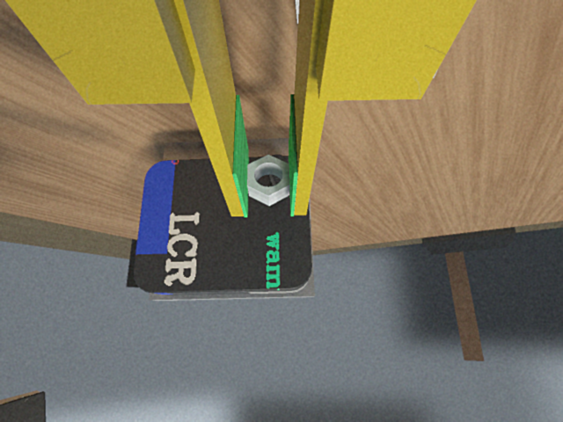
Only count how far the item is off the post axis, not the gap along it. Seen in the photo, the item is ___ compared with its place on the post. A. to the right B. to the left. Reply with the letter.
B
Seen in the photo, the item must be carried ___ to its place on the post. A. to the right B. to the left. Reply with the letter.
A
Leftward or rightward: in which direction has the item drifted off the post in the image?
Leftward
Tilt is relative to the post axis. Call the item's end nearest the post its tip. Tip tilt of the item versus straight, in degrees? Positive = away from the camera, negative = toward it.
-8°
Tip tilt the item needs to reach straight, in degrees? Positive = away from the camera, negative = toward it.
+8°
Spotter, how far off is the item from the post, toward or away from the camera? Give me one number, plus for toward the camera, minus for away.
+12 mm
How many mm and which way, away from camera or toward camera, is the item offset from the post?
12 mm toward the camera.
